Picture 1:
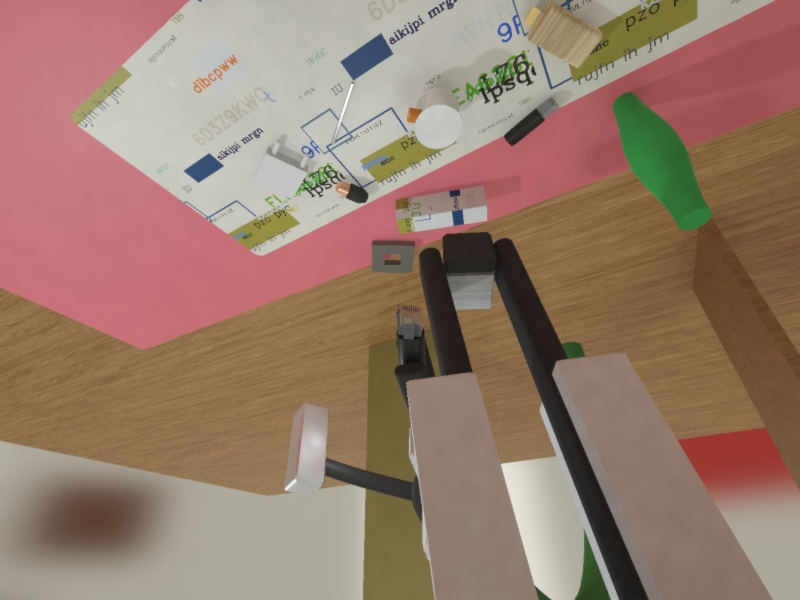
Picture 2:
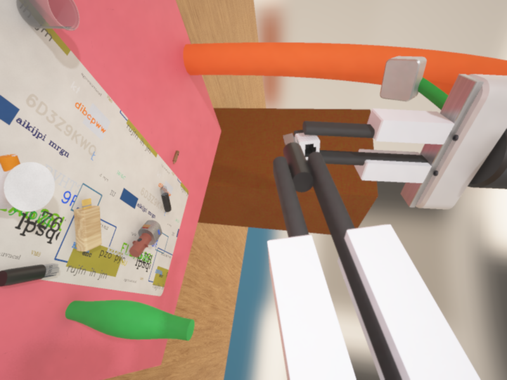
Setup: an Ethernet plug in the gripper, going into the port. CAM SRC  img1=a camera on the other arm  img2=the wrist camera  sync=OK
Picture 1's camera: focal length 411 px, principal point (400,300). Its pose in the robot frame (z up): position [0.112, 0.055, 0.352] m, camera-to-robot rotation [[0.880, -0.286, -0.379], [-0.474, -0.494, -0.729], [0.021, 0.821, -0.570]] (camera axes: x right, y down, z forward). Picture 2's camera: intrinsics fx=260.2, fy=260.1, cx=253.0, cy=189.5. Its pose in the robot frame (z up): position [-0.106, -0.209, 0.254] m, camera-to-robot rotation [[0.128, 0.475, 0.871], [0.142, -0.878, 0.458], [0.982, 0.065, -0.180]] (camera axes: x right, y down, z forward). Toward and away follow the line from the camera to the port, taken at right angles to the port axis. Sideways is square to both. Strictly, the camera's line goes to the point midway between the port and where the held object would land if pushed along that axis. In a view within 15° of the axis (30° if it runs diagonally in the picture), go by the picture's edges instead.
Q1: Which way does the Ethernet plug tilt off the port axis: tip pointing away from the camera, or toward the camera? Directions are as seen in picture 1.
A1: toward

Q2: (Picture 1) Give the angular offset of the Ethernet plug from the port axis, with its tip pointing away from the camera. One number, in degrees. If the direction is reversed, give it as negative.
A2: -2.0

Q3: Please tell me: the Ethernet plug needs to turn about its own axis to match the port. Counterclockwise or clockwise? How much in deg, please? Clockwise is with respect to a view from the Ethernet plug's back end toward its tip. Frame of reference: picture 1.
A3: 9.3° clockwise

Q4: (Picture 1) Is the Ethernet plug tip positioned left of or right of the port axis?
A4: left

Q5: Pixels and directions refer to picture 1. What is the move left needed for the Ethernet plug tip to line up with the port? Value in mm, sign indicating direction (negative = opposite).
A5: -25

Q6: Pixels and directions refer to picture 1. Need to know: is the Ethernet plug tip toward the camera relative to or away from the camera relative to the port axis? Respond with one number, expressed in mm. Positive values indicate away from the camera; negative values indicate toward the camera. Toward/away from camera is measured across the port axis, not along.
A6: +21

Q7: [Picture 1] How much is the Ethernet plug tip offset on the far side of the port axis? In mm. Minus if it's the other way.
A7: +21
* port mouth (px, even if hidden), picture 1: (466,294)
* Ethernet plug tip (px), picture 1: (409,310)
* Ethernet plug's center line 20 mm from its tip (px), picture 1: (410,338)
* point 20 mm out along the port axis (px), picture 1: (464,330)
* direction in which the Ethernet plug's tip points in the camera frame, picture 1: [-0.06, -0.74, -0.67]
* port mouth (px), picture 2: (309,150)
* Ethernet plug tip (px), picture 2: (289,141)
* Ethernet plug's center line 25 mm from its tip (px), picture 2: (295,159)
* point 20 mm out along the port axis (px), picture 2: (315,162)
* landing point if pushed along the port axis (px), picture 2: (282,126)
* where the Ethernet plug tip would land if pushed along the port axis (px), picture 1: (405,264)

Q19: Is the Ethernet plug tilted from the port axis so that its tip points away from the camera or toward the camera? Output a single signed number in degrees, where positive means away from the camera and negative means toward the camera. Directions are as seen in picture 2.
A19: +1.6

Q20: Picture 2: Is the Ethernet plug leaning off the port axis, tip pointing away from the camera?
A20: yes
